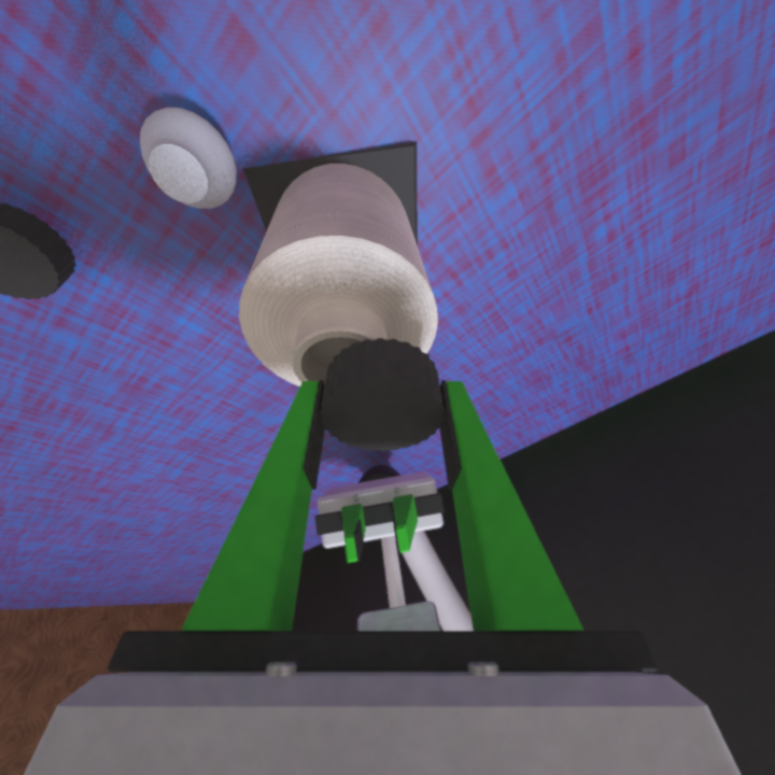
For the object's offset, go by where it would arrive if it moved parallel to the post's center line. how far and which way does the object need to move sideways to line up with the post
15 mm left
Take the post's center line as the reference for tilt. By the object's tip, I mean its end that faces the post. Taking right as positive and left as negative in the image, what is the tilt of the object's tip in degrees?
4°
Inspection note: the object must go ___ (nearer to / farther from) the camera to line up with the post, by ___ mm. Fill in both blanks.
Nearer to, 4 mm
